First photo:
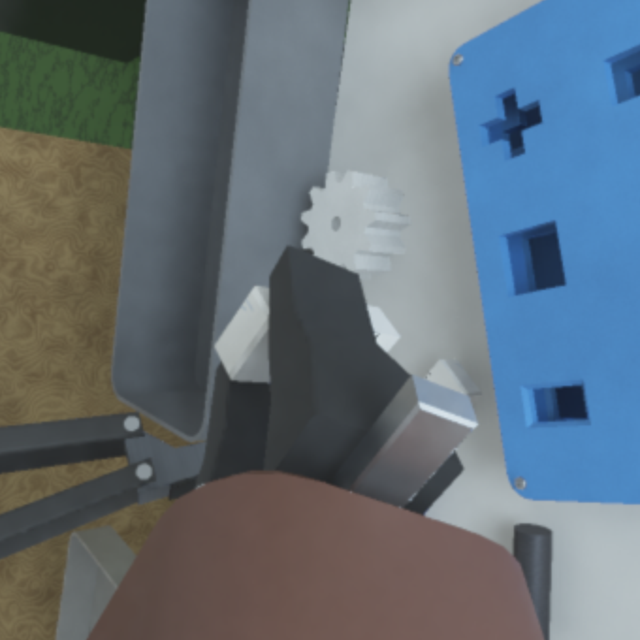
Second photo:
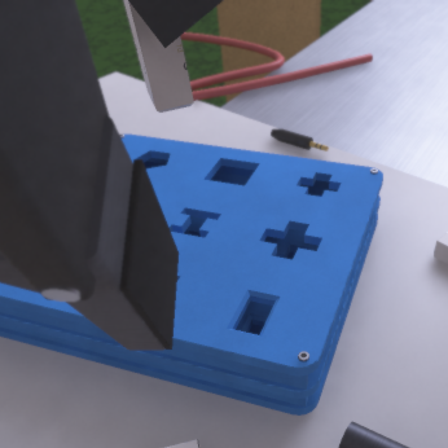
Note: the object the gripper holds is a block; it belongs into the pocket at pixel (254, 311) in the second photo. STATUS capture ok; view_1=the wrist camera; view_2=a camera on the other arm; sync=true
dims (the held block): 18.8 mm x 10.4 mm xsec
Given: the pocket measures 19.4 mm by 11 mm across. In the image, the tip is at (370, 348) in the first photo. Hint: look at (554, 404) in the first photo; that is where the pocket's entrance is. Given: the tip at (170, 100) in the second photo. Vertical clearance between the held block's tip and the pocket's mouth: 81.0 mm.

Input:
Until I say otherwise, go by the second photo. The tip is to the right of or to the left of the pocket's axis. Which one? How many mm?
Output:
17.9 mm left
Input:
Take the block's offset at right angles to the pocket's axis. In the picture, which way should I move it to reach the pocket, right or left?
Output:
right
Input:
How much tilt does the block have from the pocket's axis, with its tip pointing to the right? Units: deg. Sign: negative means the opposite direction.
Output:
+4
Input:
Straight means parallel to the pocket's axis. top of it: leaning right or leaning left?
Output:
left
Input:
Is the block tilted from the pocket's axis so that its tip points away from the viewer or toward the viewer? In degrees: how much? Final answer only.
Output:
5° toward
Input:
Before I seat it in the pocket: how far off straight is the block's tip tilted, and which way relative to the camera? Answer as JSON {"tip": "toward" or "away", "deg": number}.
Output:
{"tip": "toward", "deg": 5}
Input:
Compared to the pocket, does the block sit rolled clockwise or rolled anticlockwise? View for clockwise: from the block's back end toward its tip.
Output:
anticlockwise
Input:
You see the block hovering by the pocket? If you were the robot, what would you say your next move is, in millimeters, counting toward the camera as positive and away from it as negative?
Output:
+8.9 mm
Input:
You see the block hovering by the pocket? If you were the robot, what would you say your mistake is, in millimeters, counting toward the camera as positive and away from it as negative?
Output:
-8.9 mm
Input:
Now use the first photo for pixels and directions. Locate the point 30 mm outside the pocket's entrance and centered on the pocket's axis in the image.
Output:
(499, 411)
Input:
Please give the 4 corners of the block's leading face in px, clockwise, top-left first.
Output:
(381, 313), (398, 336), (360, 383), (344, 359)
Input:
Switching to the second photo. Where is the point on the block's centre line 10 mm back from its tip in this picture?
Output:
(161, 63)
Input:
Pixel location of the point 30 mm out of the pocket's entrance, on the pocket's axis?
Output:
(248, 251)
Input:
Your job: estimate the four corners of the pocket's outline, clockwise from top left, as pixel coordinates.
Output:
(249, 292), (275, 298), (259, 332), (231, 326)
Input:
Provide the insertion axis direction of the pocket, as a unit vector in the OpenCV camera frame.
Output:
[0.03, 0.70, 0.71]
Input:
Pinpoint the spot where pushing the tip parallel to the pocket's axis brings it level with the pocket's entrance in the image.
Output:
(206, 302)
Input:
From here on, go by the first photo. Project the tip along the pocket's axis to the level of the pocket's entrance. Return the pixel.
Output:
(543, 342)
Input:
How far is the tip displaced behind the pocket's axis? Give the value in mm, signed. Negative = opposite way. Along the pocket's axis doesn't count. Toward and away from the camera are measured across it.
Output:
+0.8
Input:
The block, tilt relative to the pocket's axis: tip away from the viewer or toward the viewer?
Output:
away
